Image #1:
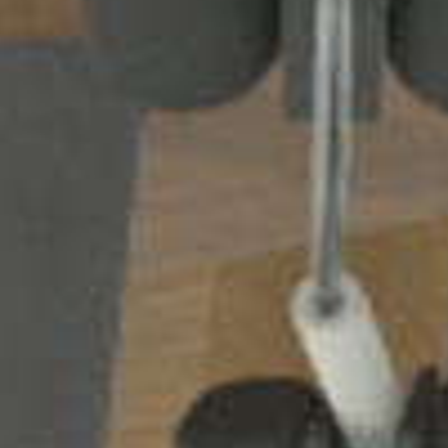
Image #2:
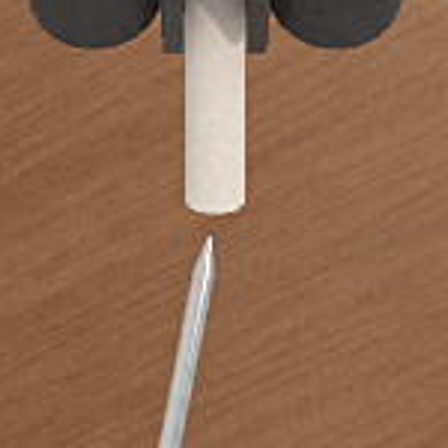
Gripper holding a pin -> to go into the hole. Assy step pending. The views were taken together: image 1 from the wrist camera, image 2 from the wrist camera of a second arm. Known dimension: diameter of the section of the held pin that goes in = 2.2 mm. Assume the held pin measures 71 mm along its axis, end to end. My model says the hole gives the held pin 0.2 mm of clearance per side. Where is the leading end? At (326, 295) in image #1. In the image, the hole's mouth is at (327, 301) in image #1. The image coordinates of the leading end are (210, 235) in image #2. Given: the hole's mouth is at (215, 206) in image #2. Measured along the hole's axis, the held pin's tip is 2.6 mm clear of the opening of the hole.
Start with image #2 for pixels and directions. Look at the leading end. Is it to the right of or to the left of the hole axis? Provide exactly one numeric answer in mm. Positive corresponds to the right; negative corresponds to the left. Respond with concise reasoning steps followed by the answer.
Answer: Leading end at (210, 235), hole at (215, 206)
Gap along the axis ≈ 2.6 mm
Pushed straight in, it lands at (210, 208)
Its miss has a component of 4.9 px to the left
Scale that way ≈ 11.19 px/mm
Offset = 4.9 / 11.19 = 0.4 mm
=> -0.4
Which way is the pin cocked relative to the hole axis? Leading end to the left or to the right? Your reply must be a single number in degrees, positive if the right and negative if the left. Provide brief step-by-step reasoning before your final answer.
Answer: Leading end at (210, 235)
20 mm back along its center line: (171, 436)
If it were straight, that would be at (210, 439)
The difference has a component of 39.4 px to the left
At about 10.73 px/mm, that's 39.4 / 10.73 = 3.7 mm
Its tail end leans asin(3.7 / 20) = 11° that way, so its leading end points to the right
=> 11
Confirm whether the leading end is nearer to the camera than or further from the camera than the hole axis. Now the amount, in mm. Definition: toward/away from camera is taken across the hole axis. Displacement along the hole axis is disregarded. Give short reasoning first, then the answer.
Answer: Image #2: leading end at (210, 235), hole at (215, 206)
Image #1: leading end at (326, 295), hole at (327, 301)
Let g be the gap along the axis, d the offset away from image #2's camera, and s the offset to the right in image #2
s ≈ -0.4 mm
In image #2 it looks 2.7 mm out along the axis: 0.96 g - 0.29 d = 2.7
In image #1 it looks 0.4 mm out along the axis: 0.46 g + 0.83 d + 0.32 s = 0.4
Solving: g = 2.6 mm, d = -0.8 mm
=> Nearer, 0.8 mm
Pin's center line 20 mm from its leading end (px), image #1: (330, 163)
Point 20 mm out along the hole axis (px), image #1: (275, 173)
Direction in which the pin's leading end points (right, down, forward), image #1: [0.01, 0.38, 0.92]
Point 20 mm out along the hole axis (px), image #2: (215, 411)
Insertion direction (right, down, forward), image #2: [0.00, -0.95, -0.32]
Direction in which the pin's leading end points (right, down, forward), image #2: [0.18, -0.93, -0.32]
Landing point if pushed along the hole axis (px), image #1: (332, 310)
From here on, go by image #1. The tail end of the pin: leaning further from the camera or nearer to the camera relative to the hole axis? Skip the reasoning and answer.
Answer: Nearer
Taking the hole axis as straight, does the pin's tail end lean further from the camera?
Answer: No
